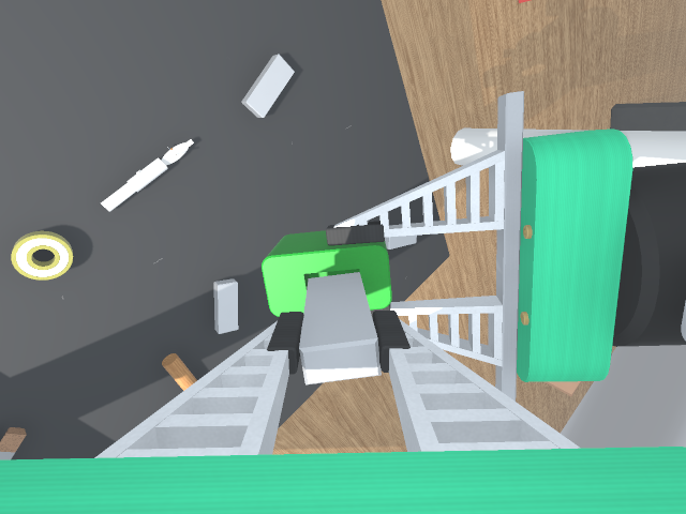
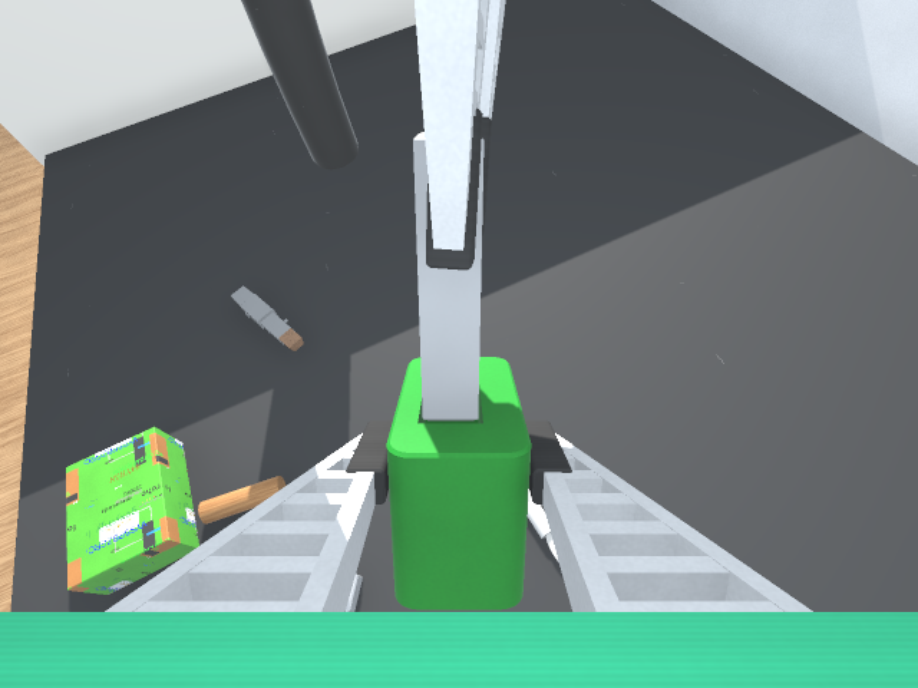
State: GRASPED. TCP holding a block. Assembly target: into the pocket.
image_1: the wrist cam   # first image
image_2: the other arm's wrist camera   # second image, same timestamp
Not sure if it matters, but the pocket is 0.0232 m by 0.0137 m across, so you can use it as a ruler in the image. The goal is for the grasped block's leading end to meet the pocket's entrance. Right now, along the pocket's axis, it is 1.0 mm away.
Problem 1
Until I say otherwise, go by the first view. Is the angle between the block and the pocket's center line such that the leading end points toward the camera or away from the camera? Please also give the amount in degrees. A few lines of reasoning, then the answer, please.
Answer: If it were straight, the block would be seen about 23° from end-on
It's seen about 22° from end-on
Its rear end leans 23 - 22 = 1° toward the camera, so its leading end points away from the camera
So: away, 1°

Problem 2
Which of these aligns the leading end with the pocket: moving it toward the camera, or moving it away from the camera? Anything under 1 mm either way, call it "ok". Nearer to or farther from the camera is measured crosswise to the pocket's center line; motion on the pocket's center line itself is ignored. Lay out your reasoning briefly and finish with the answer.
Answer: The first view: leading end at (335, 287), pocket at (333, 286)
The second view: leading end at (451, 397), pocket at (451, 399)
Let g be the gap along the axis, d the offset away from the first view's camera, and s the offset to the right in the first view
s ≈ 0.9 mm
In the first view it looks 0.1 mm out along the axis: 0.38 g + 0.92 d - 0.01 s = 0.1
In the second view it looks 0.5 mm out along the axis: 0.9 g + 0.13 d - 0.41 s = 0.5
Solving: g = 1.0 mm, d = -0.3 mm
So: ok

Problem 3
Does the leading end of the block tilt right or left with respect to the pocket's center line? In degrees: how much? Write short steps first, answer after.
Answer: Leading end at (335, 287)
50 mm back along its center line: (340, 352)
If it were straight, that would be at (323, 354)
The difference has a component of 16.5 px right
At about 3.55 px/mm, that's 16.5 / 3.55 = 4.6 mm
Its rear end leans asin(4.6 / 50) = 5° that way, so its leading end points left
So: left, 5°

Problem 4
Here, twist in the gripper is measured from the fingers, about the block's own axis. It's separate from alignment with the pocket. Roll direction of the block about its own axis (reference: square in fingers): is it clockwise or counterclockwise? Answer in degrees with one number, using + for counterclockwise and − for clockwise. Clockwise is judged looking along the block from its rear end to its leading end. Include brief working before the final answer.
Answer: Across its leading end, its midline runs from (312, 290) to (358, 284)
Square in the fingers, that would run from (312, 288) to (358, 286)
So it's rolled about 6° counterclockwise
So: +6
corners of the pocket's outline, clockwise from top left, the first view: (303, 273), (359, 268), (362, 299), (308, 304)
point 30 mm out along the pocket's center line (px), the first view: (326, 320)
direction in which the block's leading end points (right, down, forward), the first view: [-0.05, -0.29, 0.96]
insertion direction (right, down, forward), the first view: [0.05, -0.30, 0.95]
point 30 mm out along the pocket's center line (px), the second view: (450, 270)
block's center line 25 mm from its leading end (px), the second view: (450, 292)
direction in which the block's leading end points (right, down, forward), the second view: [0.00, 0.91, 0.41]
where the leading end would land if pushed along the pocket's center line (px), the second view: (451, 401)
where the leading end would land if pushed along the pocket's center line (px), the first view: (335, 286)

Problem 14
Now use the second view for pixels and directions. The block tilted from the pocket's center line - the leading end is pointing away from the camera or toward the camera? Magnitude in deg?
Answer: away, 6°

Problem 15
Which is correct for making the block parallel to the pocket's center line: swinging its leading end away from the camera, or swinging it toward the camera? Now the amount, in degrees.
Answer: toward, 6°
